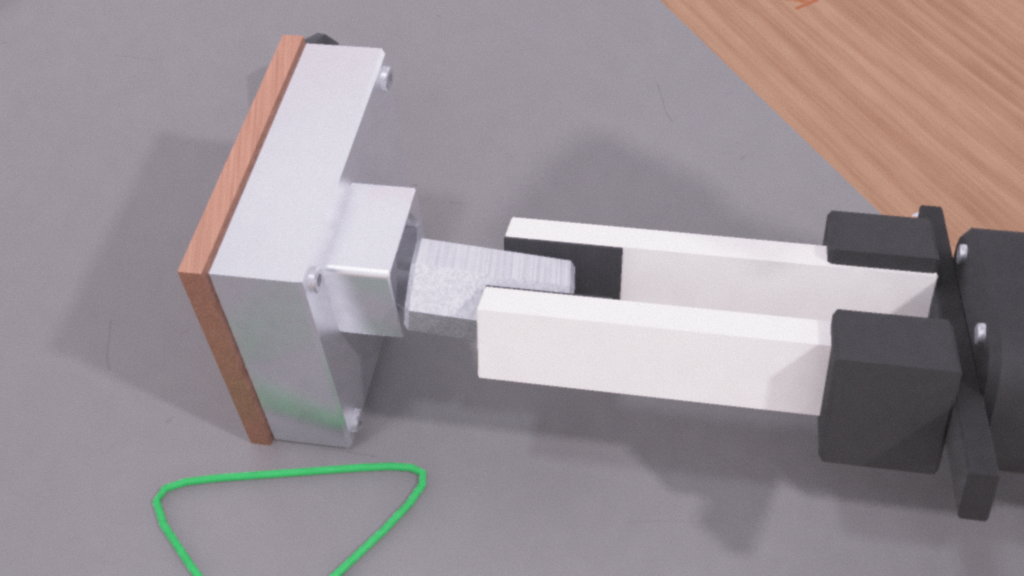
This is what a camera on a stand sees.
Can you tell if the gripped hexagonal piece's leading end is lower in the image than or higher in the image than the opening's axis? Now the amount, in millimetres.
Lower, 5.0 mm
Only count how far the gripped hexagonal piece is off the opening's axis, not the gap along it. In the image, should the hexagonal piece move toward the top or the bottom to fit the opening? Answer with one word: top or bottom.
top
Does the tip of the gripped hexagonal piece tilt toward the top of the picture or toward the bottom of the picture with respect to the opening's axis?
Up
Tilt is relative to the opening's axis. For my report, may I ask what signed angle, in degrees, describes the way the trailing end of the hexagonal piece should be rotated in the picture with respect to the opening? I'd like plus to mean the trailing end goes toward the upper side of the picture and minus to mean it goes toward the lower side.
+3°
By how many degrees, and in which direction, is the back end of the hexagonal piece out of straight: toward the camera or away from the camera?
11°, away from the camera
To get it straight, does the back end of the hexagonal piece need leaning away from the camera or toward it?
Toward the camera
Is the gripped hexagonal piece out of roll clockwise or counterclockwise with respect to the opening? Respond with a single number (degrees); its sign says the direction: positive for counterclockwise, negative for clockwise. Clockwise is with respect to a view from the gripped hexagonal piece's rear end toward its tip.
-19
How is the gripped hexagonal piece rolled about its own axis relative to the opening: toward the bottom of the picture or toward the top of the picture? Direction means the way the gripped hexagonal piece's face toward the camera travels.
Up
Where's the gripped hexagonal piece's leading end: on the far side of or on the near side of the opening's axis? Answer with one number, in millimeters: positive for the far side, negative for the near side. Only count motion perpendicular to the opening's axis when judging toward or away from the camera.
-6.1
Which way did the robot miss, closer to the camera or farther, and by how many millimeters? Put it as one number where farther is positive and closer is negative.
-6.1 mm
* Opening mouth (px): (409, 263)
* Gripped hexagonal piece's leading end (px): (410, 283)
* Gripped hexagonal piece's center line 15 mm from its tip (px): (470, 292)
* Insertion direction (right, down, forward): [-0.98, -0.09, 0.16]
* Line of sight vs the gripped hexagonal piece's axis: 87°
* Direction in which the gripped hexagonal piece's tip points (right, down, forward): [-0.99, -0.15, -0.03]
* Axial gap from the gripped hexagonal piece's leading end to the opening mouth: 2.1 mm
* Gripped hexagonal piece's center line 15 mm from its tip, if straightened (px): (469, 289)
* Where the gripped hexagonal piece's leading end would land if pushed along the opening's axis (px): (401, 282)
